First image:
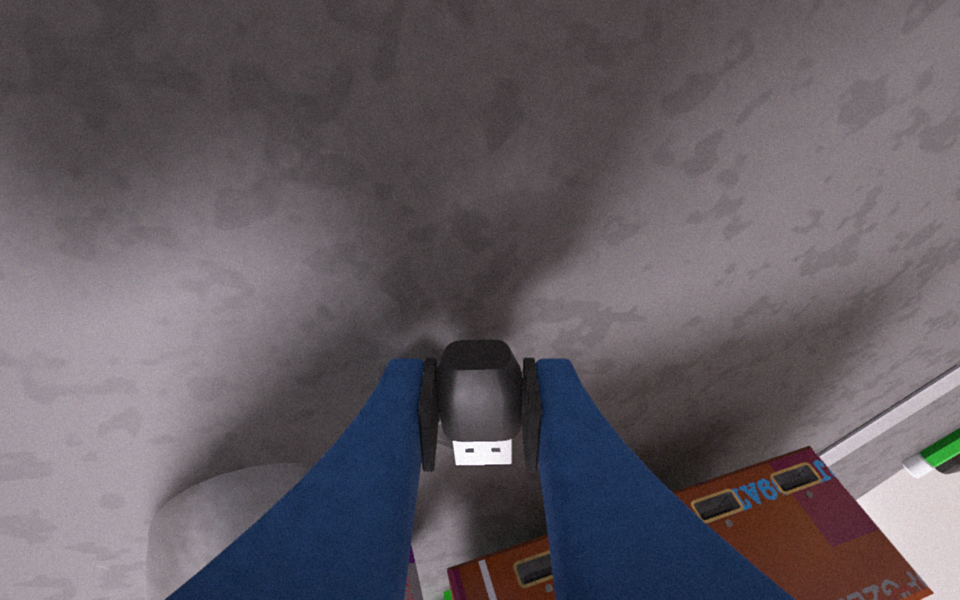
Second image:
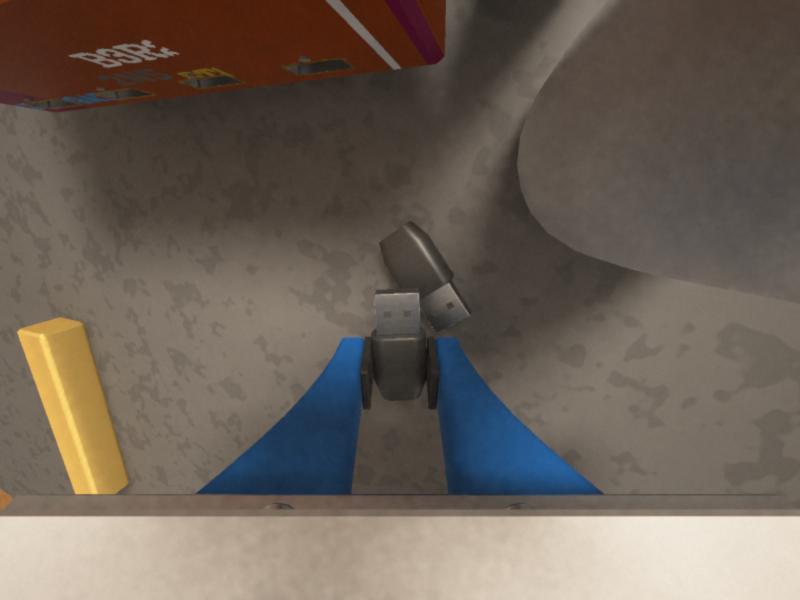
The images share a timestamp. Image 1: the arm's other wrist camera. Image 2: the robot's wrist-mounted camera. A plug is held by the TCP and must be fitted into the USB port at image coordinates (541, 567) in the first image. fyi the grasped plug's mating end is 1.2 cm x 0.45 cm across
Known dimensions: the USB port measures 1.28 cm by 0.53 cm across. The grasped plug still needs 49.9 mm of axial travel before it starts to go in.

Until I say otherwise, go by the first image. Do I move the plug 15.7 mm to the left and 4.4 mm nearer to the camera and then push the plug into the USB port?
No. That move goes the wrong way. Twist the plug 18 degrees anticlockwise, as seen from its back end. Move the plug 15.7 mm to the right and 4.4 mm nearer to the camera. Then guide it straight in.
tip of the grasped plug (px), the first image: (483, 455)
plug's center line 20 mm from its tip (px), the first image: (480, 398)
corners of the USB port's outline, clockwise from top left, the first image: (515, 565), (559, 550), (566, 569), (522, 585)
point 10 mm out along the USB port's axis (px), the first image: (543, 554)
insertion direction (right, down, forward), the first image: [0.02, 0.70, 0.71]
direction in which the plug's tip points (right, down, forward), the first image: [0.04, 0.73, 0.68]
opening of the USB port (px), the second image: (318, 67)
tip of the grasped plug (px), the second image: (396, 291)
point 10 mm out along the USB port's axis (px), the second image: (322, 121)
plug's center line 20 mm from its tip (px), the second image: (399, 356)
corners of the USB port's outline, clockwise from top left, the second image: (284, 66), (340, 58), (352, 67), (298, 74)
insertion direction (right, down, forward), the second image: [-0.02, -0.95, -0.31]
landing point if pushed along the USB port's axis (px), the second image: (392, 76)
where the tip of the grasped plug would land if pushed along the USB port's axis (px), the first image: (485, 543)
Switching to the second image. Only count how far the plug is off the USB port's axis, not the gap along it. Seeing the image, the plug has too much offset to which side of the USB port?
The right
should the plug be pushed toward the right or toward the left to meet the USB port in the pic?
toward the left
